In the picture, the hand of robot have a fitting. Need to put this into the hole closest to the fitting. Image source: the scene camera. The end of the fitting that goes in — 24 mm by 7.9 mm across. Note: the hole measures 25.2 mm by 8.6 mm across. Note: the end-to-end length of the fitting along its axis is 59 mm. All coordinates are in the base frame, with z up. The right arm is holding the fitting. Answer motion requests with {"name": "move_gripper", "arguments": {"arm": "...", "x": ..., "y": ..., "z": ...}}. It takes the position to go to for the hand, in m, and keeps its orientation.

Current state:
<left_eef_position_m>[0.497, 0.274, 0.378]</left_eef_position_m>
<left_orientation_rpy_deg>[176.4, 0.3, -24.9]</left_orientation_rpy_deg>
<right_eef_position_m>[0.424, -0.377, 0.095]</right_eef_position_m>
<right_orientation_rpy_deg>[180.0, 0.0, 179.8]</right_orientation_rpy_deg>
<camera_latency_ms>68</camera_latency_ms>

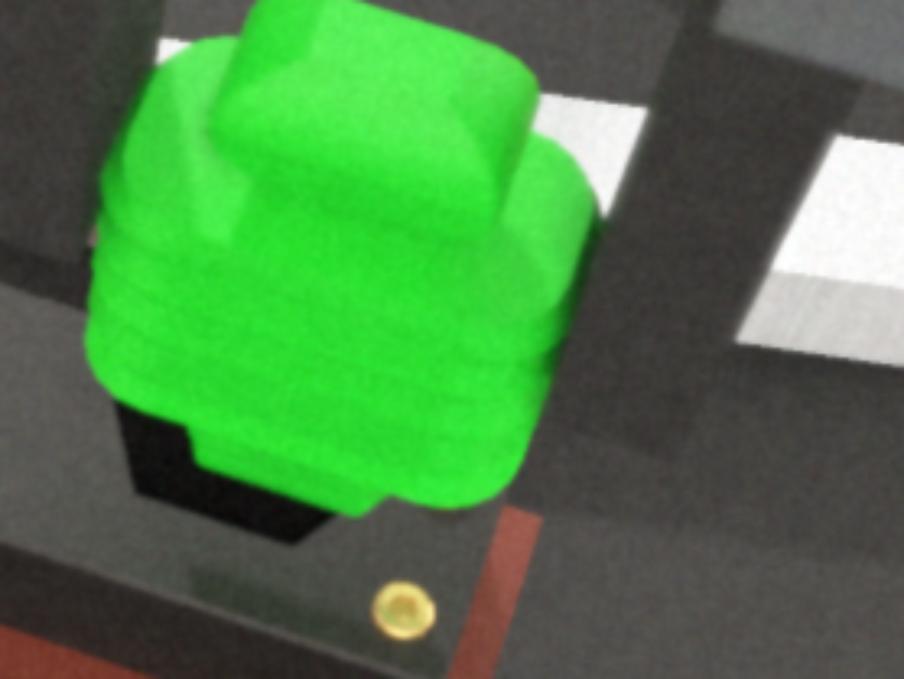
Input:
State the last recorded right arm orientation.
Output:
[180.0, 0.0, 179.8]
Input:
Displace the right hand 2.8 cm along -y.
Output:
{"name": "move_gripper", "arguments": {"arm": "right", "x": 0.424, "y": -0.405, "z": 0.095}}
